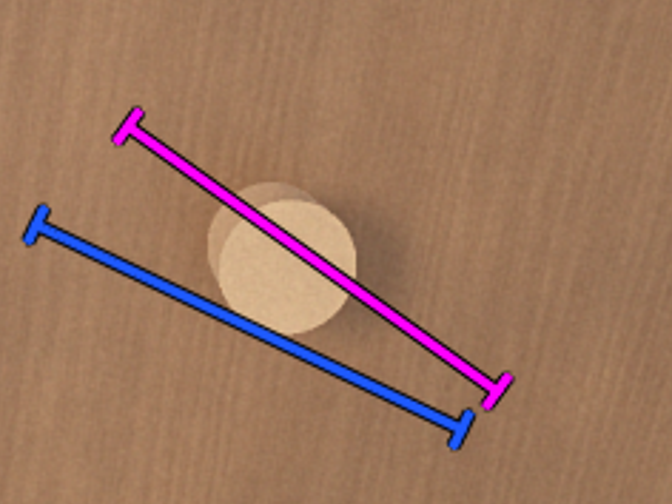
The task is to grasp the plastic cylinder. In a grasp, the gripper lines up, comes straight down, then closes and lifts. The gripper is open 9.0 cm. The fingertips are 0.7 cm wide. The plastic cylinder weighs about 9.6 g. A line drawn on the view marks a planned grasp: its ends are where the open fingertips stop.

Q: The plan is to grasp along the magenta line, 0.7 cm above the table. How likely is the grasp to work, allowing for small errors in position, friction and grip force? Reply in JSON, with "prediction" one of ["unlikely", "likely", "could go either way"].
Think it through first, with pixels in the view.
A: Open fingertips: (128, 126) and (497, 391)
Way in: clear.
The fingers overlap it by 1.6 cm from their tips.
Width at the pads: 2.4 cm
Once gripped, the pads press on it head-on.
Weight: about 9.6 g
Center of mass: (278, 255), 0.3 cm horizontally from the middle of where it's gripped
The pads can hold that.
Answer: {"prediction": "likely"}
